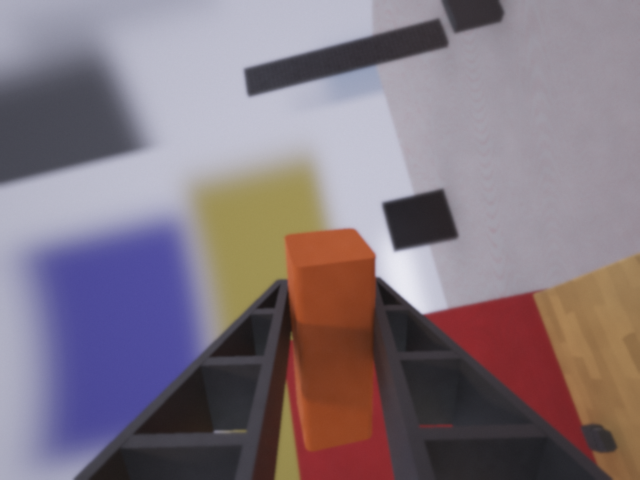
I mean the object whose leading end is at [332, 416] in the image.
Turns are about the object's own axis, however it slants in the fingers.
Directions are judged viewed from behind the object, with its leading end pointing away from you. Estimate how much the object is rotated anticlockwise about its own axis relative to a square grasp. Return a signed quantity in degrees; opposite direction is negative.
12

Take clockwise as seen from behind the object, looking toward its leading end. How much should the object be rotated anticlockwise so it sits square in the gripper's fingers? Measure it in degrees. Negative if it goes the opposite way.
-12

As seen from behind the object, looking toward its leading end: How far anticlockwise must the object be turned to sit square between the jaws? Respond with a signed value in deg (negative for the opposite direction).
-12

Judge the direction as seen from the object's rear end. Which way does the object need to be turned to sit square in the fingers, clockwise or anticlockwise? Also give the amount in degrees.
12° clockwise
